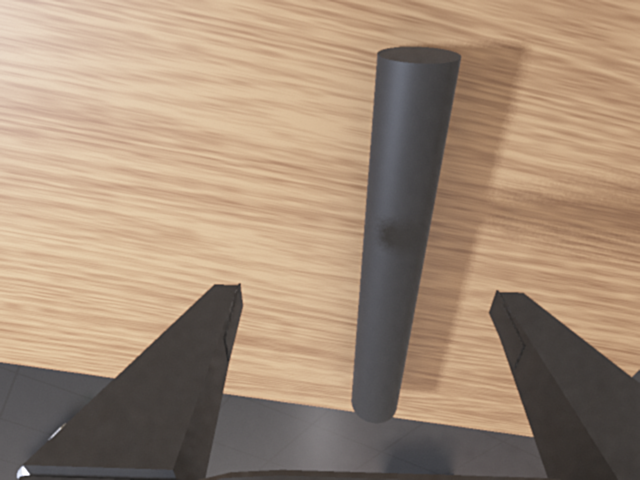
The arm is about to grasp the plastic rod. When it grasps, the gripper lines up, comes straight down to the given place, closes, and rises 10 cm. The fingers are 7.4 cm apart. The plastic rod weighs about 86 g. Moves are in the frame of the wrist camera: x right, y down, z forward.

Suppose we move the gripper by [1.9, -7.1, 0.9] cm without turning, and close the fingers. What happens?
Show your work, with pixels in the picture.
Open fingertips: [306, 67] and [539, 72]
Their height above the table: 1.3 cm
Way in: clear.
The fingers overlap it by 1.3 cm from their tips.
Width at the pads: 2.4 cm
Once gripped, the pads press on it about 5° from head-on.
Weight: about 86 g
Center of mass: [390, 277], 8.8 cm horizontally from the middle of where it's gripped
The pads can hold that.
Answer: It's held firmly, and lifts cleanly.

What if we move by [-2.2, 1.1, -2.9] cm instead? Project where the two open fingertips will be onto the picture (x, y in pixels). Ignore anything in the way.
[122, 359] and [446, 368]

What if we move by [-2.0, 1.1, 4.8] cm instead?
[214, 306] and [394, 311]
